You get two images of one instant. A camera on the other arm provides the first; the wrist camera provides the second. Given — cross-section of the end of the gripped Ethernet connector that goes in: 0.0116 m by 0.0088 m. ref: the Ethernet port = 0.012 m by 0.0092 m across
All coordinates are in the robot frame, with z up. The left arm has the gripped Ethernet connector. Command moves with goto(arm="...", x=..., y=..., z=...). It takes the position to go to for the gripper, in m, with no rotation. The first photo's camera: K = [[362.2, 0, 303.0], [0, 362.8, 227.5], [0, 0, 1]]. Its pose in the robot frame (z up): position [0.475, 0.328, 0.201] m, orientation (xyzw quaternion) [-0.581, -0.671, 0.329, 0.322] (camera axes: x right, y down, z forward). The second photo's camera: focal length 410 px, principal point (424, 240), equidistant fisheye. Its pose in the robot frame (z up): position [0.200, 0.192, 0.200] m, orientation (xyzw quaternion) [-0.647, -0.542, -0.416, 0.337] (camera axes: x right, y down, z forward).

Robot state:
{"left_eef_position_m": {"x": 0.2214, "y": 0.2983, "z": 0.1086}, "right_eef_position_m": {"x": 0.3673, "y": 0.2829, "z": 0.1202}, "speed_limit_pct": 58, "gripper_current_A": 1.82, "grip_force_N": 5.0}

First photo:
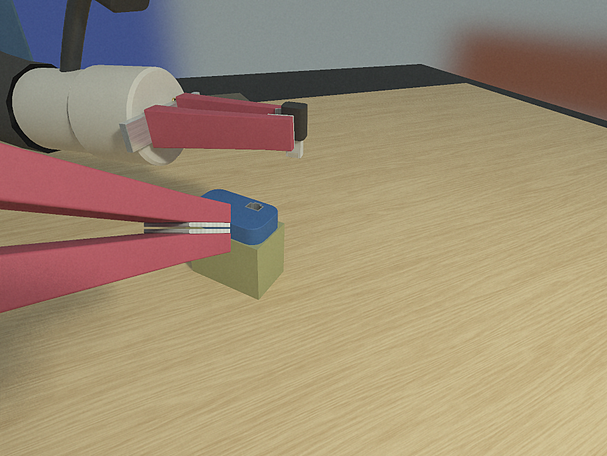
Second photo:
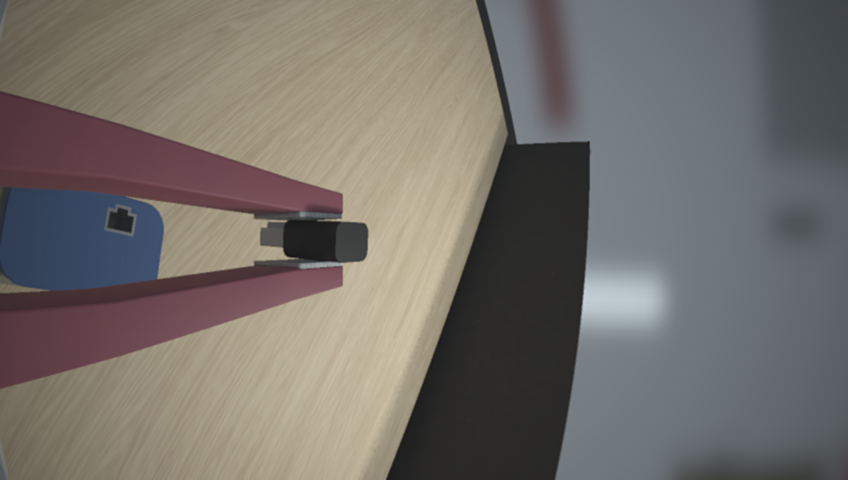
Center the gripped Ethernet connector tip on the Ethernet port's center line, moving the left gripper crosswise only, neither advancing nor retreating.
goto(arm="left", x=0.2094, y=0.2628, z=0.1086)

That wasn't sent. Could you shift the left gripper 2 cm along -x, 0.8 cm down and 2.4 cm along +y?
goto(arm="left", x=0.2014, y=0.3223, z=0.1006)
